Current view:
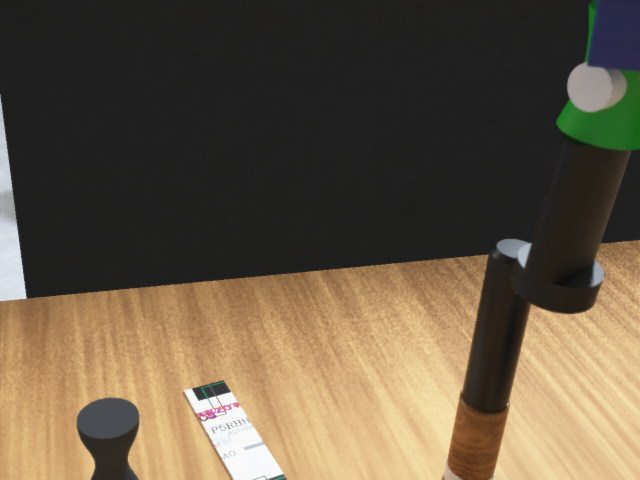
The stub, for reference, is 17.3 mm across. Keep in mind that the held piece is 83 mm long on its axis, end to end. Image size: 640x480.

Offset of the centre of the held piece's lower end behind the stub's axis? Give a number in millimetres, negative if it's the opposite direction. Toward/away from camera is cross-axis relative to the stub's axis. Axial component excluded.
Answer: -27.3
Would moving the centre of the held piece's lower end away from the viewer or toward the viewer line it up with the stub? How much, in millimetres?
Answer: 27.3 mm away
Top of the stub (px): (516, 248)
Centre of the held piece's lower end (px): (552, 289)
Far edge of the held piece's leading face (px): (555, 270)
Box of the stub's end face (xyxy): [496, 238, 536, 258]
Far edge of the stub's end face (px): (519, 239)
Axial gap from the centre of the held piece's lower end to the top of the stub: 3.2 mm
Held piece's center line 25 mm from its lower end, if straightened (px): (570, 215)
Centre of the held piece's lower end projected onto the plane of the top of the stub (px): (550, 298)
